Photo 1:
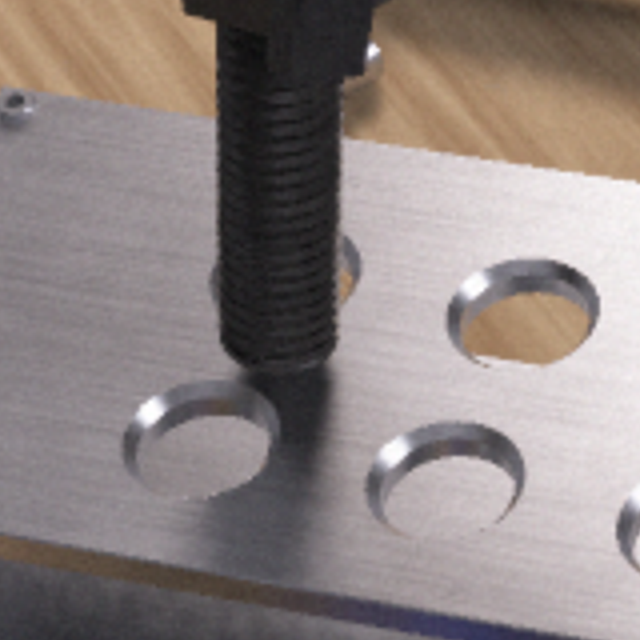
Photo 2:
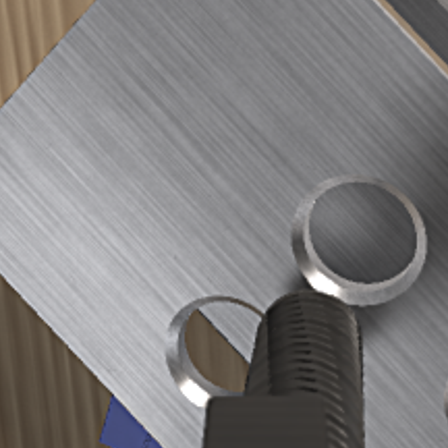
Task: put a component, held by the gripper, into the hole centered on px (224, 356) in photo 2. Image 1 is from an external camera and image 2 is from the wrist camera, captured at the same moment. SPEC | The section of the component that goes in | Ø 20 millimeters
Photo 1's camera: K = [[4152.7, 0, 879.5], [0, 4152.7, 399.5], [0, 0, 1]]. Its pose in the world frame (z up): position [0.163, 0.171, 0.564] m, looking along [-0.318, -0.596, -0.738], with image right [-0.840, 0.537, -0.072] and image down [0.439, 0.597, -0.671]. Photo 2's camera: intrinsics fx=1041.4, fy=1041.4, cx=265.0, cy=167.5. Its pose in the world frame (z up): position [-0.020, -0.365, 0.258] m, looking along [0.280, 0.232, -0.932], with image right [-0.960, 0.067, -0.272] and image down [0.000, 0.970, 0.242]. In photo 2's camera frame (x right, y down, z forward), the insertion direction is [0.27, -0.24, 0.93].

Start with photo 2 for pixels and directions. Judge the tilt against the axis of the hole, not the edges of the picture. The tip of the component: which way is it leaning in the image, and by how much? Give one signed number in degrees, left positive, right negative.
11°
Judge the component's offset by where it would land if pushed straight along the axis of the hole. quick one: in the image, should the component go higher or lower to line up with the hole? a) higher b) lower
b
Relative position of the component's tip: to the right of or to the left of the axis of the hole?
Right
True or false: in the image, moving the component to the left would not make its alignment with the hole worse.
True
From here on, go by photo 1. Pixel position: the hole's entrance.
(200, 438)
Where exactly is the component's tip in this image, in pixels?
(279, 337)
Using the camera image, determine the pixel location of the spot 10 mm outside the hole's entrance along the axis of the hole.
(188, 396)
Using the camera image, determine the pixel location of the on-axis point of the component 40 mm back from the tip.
(279, 145)
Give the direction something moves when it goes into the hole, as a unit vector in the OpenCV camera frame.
[0.07, 0.67, 0.74]
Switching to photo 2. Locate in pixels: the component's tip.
(309, 336)
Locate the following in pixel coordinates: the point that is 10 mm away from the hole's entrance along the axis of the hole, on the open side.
(208, 377)
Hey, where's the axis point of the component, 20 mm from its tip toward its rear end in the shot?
(305, 383)
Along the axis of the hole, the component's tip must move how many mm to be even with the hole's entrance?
5.2 mm
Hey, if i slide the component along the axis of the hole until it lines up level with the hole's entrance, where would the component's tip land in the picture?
(316, 325)
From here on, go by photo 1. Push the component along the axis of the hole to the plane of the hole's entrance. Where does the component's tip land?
(284, 359)
